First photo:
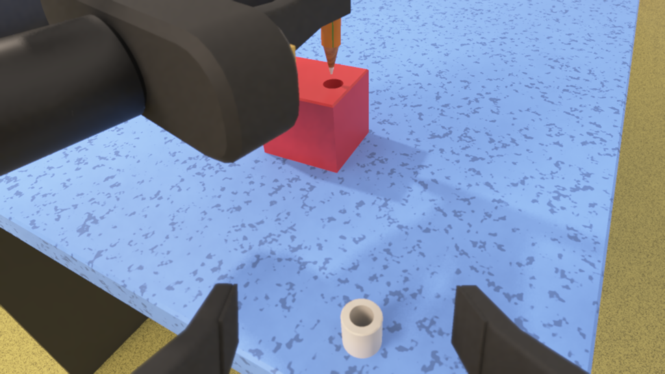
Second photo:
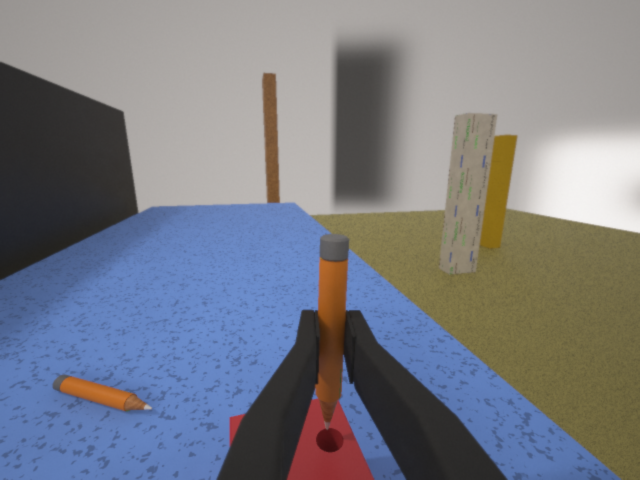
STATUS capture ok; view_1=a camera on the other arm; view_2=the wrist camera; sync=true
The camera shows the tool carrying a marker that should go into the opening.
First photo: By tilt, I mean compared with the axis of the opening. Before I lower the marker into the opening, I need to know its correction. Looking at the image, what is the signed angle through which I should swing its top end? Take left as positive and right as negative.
3°
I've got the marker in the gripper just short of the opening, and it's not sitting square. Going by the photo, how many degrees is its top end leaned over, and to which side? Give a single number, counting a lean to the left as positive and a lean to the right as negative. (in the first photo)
-3°
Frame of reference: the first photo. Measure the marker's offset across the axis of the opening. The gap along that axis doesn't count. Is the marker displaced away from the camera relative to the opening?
Yes
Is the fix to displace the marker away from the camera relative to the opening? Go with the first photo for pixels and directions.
No
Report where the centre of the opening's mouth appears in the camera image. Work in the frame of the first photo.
(333, 83)
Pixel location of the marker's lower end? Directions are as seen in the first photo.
(331, 73)
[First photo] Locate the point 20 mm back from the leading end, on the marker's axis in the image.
(331, 45)
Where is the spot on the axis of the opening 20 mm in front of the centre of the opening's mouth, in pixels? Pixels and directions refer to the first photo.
(331, 56)
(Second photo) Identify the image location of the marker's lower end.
(327, 428)
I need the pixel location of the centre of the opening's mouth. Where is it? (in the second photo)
(329, 439)
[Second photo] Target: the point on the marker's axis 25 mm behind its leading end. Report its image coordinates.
(328, 385)
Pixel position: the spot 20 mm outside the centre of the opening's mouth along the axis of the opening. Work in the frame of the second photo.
(330, 407)
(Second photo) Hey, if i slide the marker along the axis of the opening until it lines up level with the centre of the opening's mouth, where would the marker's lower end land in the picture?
(327, 439)
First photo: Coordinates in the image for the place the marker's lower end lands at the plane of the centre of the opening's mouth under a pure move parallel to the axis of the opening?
(331, 83)
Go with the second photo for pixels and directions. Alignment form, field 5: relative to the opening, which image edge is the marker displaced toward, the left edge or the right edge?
Left edge
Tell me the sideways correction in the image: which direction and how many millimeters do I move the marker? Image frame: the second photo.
Right, 1 mm
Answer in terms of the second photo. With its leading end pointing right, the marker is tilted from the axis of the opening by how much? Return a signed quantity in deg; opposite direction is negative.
-1
